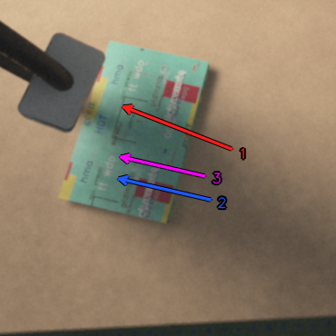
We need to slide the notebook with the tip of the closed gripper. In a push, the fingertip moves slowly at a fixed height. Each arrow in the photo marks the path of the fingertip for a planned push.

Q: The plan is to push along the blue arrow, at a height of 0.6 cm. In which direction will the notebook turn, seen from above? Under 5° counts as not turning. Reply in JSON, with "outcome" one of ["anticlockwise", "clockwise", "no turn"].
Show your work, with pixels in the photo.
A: The push goes from (210, 199) to (119, 178).
In the photo, it goes mostly left.
The center of mass is at (138, 128).
The push's line passes below the center of mass.
Pushing left, below the center of mass, turns it clockwise.
Answer: {"outcome": "clockwise"}
